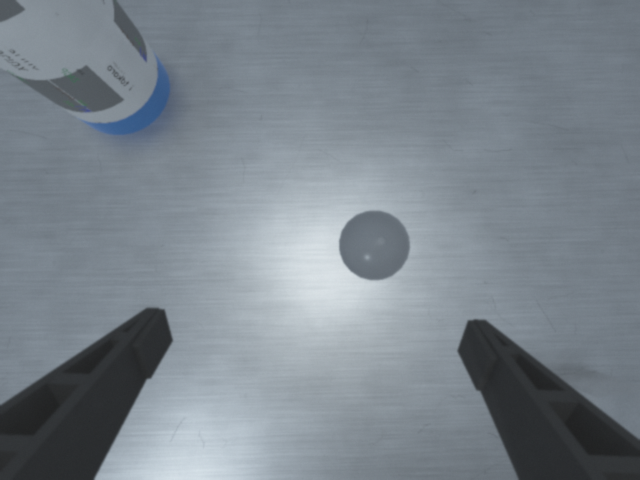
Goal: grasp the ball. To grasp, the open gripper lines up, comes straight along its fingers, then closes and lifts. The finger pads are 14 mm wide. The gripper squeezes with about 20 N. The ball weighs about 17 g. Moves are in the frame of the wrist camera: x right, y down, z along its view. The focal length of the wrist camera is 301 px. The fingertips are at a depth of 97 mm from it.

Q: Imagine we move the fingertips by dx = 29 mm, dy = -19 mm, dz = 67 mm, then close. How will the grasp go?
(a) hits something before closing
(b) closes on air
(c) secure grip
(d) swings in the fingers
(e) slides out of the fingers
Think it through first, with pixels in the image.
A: Open fingertips: (284, 255) and (457, 261)
Their height above the table: 18 mm
Way in: clear.
The fingers overlap it by 16 mm from their tips.
Width at the pads: 36 mm
Once gripped, the pads press on it about 15° from head-on.
Weight: about 17 g
Center of mass: (373, 245)
The pads can hold that.
Answer: c
